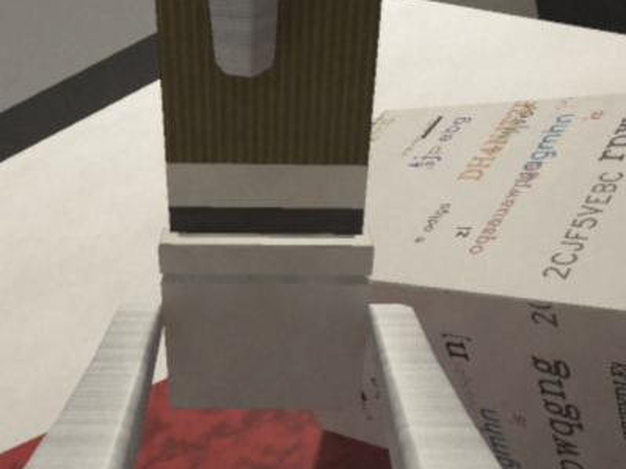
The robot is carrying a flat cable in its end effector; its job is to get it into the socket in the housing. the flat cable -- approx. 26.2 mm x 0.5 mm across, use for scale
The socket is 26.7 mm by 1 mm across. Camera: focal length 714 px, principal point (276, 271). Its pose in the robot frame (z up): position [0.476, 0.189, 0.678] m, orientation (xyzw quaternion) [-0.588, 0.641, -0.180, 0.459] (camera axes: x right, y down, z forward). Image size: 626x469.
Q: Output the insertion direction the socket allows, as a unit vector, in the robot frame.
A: [-0.12, 0.38, -0.92]
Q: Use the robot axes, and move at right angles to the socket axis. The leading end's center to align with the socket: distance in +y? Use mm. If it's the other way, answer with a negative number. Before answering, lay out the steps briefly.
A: Move right ≈ 0.0 mm, along [0.12, -0.91, -0.39]
Move away from the camera ≈ 10.3 mm, along [0.99, 0.16, -0.06]
y: 0.0 × -0.91 + 10.3 × 0.16 = 1.6 mm
Final answer: +1.6
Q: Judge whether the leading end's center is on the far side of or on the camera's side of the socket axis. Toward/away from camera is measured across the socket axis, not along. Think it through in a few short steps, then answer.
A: Leading end at (266, 233), socket at (266, 235)
Gap along the axis ≈ 5.5 mm
Pushed straight in, it lands at (266, 268)
Its miss has a component of 32.9 px towards the camera
Scale that way ≈ 3.2 px/mm
Offset = 32.9 / 3.2 = 10.3 mm
Final answer: Camera's side
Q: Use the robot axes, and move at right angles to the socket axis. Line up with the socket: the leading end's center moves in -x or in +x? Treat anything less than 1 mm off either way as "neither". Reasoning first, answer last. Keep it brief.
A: Move right ≈ 0.0 mm, along [0.12, -0.91, -0.39]
Move away from the camera ≈ 10.3 mm, along [0.99, 0.16, -0.06]
x: 0.0 × 0.12 + 10.3 × 0.99 = 10.2 mm
Final answer: +x
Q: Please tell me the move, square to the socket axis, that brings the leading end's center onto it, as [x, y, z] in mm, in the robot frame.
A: [10.1, 1.6, -0.7]
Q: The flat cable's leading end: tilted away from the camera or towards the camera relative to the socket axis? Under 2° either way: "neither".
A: neither
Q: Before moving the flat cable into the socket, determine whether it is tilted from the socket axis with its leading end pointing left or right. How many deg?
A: 0°
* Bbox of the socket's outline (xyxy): [179, 233, 353, 237]
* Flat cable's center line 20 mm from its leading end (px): (267, 86)
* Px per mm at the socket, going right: 6.6
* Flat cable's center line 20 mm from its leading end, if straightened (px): (267, 86)
